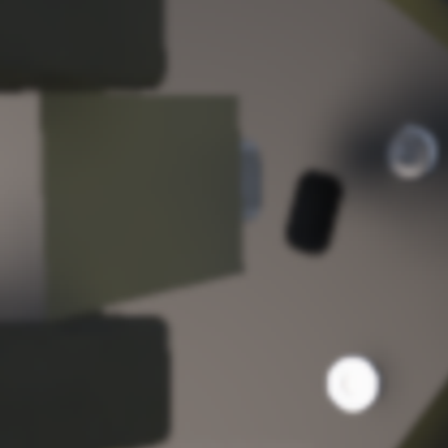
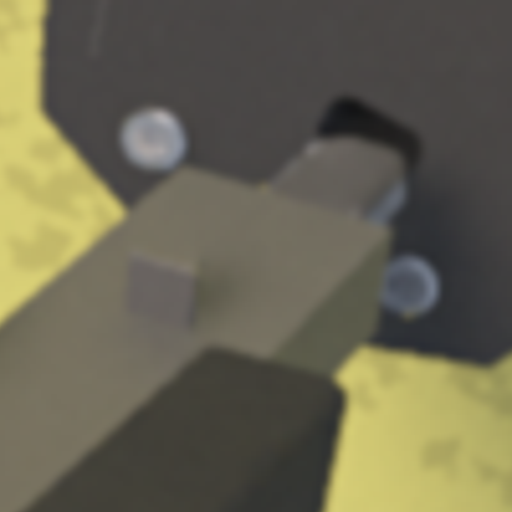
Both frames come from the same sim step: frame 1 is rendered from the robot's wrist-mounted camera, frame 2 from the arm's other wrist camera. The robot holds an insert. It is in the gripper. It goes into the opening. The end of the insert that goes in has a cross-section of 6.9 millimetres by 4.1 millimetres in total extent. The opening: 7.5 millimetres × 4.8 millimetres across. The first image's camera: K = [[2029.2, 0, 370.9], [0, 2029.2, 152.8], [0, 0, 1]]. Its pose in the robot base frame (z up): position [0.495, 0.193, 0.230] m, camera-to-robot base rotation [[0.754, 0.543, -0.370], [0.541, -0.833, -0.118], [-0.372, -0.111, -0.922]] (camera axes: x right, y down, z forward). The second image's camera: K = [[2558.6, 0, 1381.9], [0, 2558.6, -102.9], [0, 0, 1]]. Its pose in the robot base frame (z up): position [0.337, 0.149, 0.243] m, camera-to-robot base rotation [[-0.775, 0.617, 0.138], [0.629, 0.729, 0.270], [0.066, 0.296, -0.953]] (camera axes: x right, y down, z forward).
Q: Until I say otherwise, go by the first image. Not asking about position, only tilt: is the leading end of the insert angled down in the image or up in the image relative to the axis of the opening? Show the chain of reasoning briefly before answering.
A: Leading end at (246,179)
30 mm back along its center line: (103,195)
If it were straight, that would be at (51,178)
The difference has a component of 17.7 px down in the image
At about 14.35 px/mm, that's 17.7 / 14.35 = 1.2 mm
Its tail end leans asin(1.2 / 30) = 2° that way, so its leading end points up in the image
Answer: up
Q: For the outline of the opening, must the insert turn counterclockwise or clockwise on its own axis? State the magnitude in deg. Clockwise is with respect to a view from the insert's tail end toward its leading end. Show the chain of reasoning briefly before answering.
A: Across its leading end, its midline runs from (245,151) to (247,206)
Matched to the opening, that would run from (253,152) to (240,205)
So it's rolled about 16° counterclockwise
Answer: 16 deg clockwise
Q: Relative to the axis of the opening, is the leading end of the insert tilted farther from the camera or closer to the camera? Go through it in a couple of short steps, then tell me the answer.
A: If it were straight, the insert would be seen about 27° from end-on
It's seen about 19° from end-on
Its tail end leans 27 - 19 = 8° closer to the camera, so its leading end points farther from the camera
Answer: farther
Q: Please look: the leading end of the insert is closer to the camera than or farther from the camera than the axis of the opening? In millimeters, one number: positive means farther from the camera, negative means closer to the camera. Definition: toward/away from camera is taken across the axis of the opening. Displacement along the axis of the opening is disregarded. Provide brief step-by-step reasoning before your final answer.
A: The first image: leading end at (246,179), opening at (313,212)
The second image: leading end at (371,161), opening at (370,140)
Let g be the gap along the axis, d the offset away from the first image's camera, and s the offset downward in the first image
s ≈ -2.9 mm
In the first image it looks 5.5 mm out along the axis: 0.42 g + 0.91 d + 0.02 s = 5.5
In the second image it looks 0.9 mm out along the axis: 0.49 g - 0.72 d + 0.49 s = 0.9
Solving: g = 8.2 mm, d = 2.3 mm
Answer: +2.3
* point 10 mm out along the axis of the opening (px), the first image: (262,214)
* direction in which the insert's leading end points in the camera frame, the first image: [0.27, -0.02, 0.96]
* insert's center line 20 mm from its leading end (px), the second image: (219,309)
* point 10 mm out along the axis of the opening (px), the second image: (310,190)
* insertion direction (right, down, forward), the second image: [0.02, -0.24, 0.97]
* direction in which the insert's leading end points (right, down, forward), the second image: [0.10, -0.35, 0.93]
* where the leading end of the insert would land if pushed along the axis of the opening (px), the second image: (416,122)
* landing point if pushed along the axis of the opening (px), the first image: (288,179)
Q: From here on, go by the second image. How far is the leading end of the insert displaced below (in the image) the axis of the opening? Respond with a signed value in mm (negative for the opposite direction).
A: -1.4
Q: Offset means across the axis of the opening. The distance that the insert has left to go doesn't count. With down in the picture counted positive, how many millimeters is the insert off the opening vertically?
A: -1.4 mm
